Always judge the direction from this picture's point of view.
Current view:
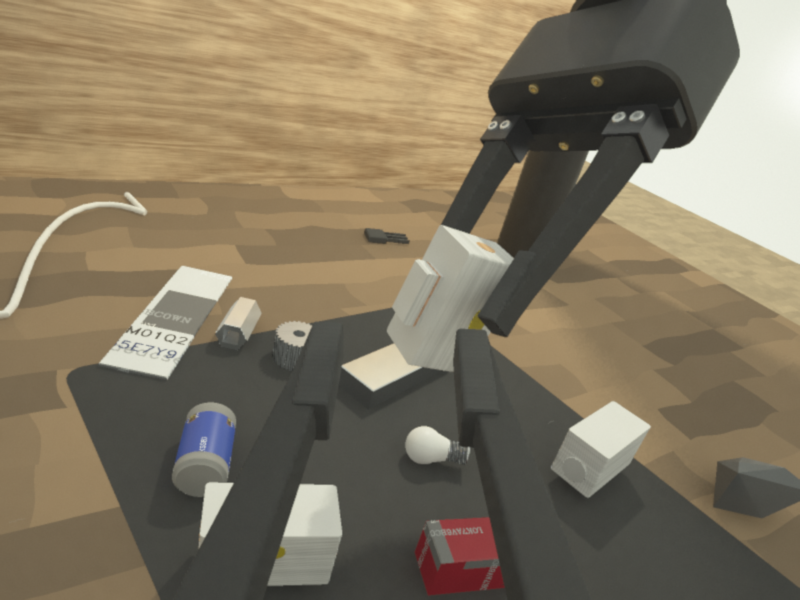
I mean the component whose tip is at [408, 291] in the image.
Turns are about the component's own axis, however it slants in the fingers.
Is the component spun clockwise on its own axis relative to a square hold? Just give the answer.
Yes
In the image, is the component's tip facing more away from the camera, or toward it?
Toward
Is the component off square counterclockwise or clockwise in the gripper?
Clockwise
